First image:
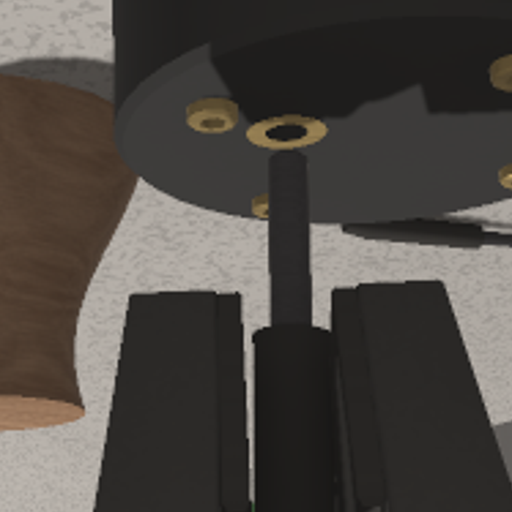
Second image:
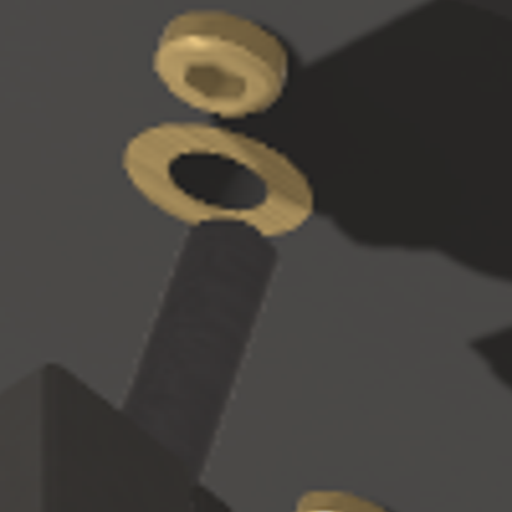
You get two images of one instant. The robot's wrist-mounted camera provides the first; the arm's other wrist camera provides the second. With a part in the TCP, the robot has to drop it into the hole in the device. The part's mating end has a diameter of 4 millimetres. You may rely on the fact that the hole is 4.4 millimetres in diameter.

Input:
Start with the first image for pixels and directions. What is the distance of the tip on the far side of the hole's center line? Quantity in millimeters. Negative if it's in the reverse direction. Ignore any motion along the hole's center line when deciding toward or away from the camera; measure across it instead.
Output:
-2.3
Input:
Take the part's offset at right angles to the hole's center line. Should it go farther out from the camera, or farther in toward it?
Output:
Farther out from the camera, 2.3 mm.
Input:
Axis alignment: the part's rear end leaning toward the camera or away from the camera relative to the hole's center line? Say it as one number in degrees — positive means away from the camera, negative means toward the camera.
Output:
0.1
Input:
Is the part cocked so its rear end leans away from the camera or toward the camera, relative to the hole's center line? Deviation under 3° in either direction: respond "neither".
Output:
neither
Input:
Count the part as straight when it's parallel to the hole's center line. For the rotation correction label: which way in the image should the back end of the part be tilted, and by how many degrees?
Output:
Right, 2.3°
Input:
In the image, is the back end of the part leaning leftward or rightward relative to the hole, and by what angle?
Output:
Leftward, 2.3°
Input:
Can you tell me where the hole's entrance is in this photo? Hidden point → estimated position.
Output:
[286, 132]
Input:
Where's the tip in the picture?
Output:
[287, 154]
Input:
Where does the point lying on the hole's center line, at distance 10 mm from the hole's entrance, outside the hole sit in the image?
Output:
[292, 225]
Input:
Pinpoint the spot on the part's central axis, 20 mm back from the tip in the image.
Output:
[291, 354]
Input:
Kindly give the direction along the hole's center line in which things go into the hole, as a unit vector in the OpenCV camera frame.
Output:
[-0.04, -0.94, 0.34]
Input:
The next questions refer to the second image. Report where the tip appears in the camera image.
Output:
[236, 237]
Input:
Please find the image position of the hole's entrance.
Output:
[218, 180]
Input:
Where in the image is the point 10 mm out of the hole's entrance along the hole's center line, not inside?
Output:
[151, 384]
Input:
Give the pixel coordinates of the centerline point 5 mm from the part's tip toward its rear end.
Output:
[199, 338]
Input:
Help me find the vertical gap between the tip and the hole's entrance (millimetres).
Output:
3.3
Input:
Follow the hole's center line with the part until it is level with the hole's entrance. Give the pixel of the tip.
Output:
[257, 169]
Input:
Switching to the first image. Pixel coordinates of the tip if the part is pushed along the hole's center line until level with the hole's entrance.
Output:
[286, 123]
